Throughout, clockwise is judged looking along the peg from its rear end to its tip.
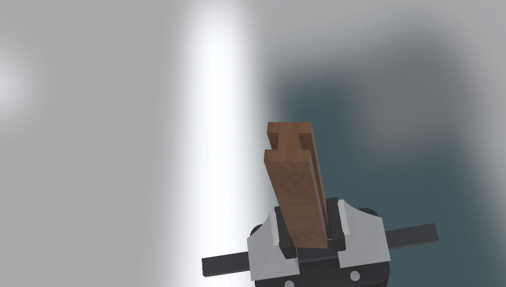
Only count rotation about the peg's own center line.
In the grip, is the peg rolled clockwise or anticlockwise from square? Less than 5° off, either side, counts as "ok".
Anticlockwise
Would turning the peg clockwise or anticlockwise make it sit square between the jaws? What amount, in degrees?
Clockwise, 12°
